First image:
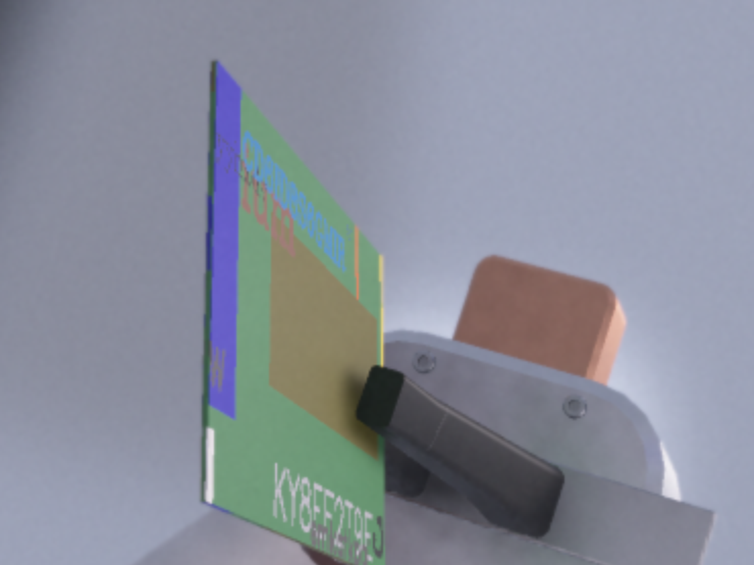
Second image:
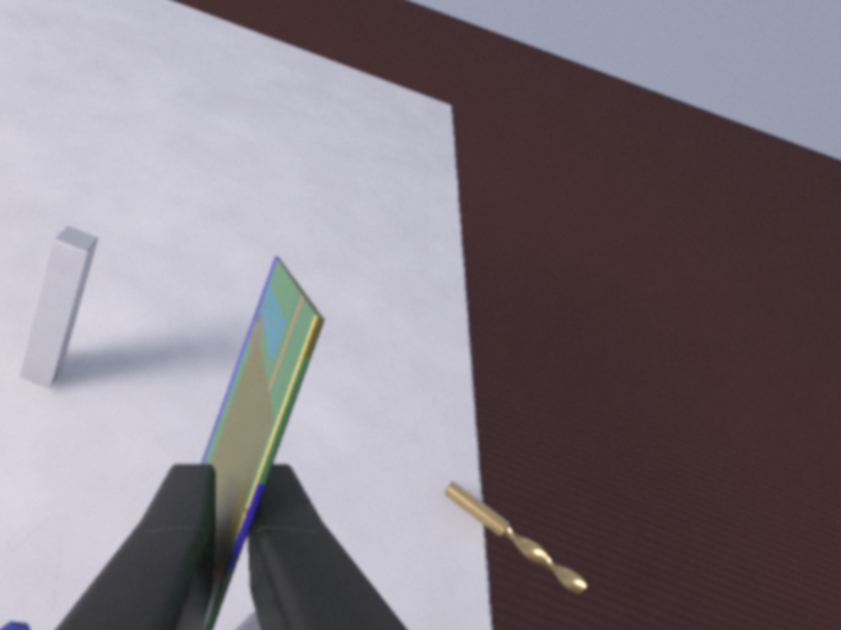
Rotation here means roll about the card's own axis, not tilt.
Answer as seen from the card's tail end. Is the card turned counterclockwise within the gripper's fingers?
No
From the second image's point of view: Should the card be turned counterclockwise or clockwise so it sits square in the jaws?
Counterclockwise
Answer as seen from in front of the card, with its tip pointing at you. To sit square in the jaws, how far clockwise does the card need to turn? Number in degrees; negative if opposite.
20
